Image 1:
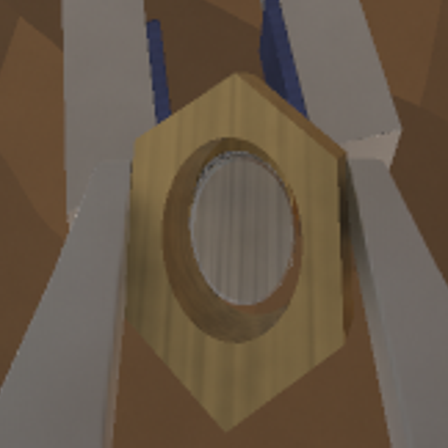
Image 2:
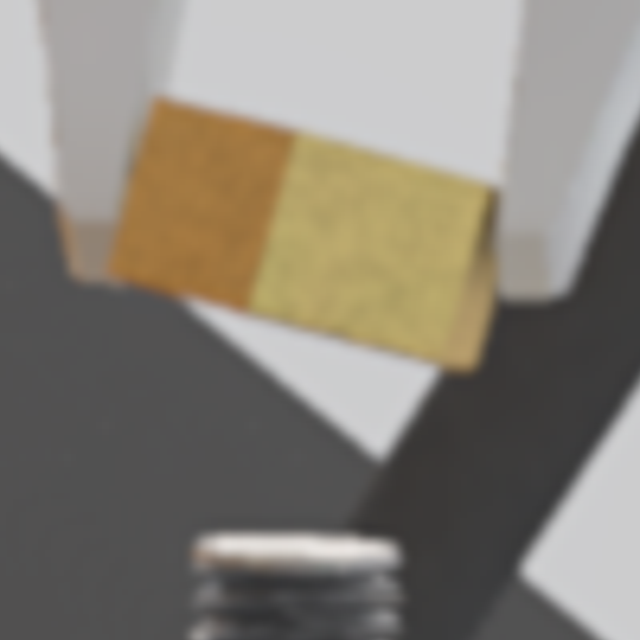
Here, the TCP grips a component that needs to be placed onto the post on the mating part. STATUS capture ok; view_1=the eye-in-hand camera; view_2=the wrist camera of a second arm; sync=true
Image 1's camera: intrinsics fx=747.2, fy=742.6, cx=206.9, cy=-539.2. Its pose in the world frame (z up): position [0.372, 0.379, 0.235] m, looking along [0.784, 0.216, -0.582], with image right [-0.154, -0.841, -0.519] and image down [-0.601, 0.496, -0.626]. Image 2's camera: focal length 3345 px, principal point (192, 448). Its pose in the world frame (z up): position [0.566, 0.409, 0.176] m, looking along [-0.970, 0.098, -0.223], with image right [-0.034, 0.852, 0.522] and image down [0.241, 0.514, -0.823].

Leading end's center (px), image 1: (251, 218)
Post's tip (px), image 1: (243, 227)
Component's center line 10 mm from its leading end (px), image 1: (231, 233)
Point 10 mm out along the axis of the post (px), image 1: (247, 238)
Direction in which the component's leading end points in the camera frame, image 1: [0.23, 0.62, 0.75]
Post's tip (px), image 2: (296, 546)
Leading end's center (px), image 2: (291, 323)
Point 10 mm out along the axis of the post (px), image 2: (302, 368)
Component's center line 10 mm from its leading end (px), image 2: (339, 149)
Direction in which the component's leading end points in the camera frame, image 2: [-0.26, 0.96, 0.07]
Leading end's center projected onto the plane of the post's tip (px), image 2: (284, 548)
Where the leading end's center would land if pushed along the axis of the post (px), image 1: (246, 207)
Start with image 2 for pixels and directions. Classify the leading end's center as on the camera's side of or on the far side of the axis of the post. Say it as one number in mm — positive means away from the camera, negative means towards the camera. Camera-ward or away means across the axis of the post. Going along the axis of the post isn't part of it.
-1.5
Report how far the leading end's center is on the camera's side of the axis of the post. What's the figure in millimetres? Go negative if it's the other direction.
1.5
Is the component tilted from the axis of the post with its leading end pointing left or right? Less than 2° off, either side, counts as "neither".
Left
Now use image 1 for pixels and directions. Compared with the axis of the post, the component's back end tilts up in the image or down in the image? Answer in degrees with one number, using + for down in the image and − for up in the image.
2
